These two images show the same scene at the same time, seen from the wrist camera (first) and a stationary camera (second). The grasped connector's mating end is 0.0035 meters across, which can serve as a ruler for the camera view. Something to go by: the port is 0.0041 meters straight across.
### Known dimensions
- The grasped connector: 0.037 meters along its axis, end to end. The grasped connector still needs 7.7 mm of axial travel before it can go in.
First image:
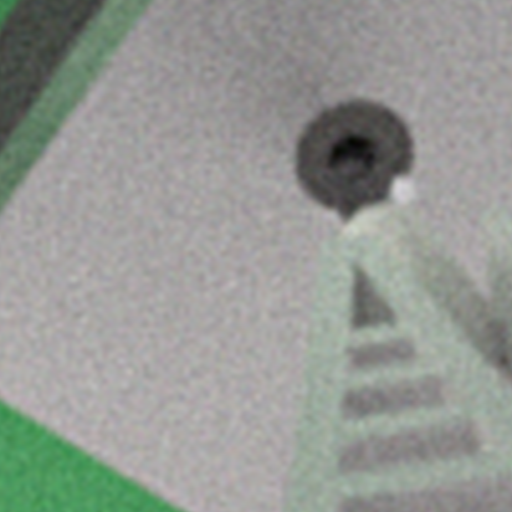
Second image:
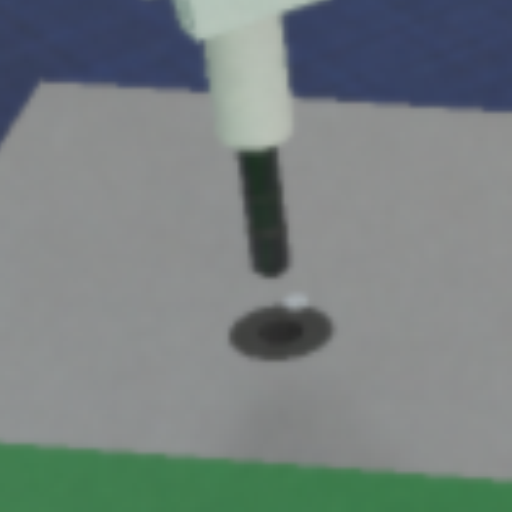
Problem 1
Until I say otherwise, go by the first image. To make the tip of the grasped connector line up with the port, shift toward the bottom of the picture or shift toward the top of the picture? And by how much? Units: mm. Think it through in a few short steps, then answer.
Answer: Tip at (348, 180), port at (354, 156)
Gap along the axis ≈ 7.7 mm
Pushed straight in, it lands at (329, 150)
Its miss has a component of 5.8 px toward the top of the picture
Scale that way ≈ 12.21 px/mm
Offset = 5.8 / 12.21 = 0.5 mm
So: down, 0.5 mm
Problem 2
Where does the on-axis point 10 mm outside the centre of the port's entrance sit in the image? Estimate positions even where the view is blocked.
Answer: (380, 197)
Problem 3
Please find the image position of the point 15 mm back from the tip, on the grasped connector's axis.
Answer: (391, 253)
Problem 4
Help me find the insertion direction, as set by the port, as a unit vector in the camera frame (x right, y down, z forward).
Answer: [0.08, -0.37, 0.93]
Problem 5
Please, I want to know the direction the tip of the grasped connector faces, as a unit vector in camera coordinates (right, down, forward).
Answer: [0.07, -0.39, 0.92]
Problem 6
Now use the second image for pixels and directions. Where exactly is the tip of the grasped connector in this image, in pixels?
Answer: (271, 270)
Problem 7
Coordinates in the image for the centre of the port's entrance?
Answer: (281, 332)
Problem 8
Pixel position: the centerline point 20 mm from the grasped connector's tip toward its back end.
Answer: (246, 68)
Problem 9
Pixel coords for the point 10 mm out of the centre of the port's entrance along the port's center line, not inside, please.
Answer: (267, 236)
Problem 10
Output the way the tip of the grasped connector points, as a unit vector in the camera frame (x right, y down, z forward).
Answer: [-0.02, 0.77, 0.63]
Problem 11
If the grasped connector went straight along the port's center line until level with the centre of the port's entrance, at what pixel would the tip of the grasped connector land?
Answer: (282, 344)
